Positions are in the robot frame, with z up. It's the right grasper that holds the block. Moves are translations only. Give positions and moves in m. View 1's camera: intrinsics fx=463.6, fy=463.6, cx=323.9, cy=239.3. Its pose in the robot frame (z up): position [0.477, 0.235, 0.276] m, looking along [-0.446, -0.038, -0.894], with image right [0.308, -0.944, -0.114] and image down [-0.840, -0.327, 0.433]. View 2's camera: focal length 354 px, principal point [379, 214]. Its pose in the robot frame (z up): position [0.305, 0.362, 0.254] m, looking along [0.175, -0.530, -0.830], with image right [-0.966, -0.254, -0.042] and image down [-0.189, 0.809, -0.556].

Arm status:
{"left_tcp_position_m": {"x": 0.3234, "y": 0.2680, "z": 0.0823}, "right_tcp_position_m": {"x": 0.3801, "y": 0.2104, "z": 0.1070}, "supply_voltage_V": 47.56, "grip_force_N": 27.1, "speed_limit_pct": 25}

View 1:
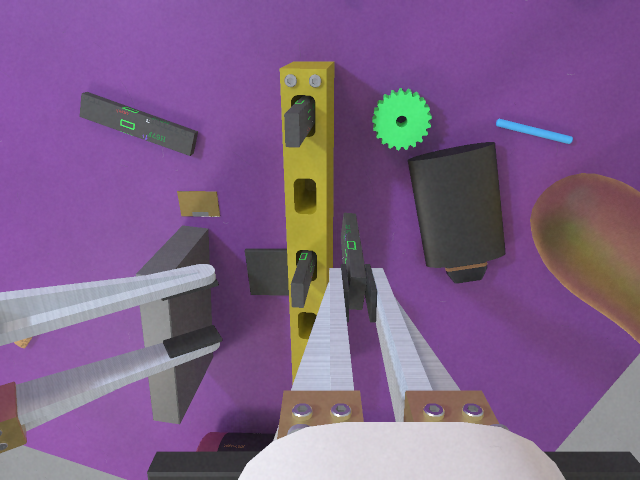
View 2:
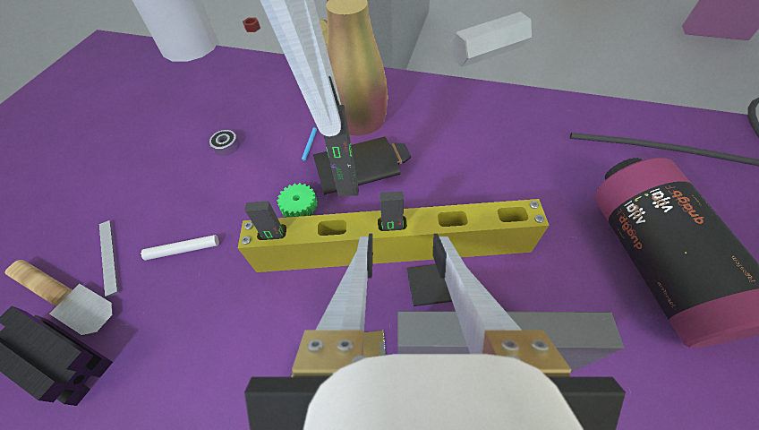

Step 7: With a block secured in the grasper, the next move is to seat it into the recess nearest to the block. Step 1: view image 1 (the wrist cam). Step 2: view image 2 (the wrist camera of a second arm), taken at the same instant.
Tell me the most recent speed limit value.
25%

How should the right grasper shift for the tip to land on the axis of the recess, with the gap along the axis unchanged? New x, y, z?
{"x": 0.3848, "y": 0.2377, "z": 0.1070}
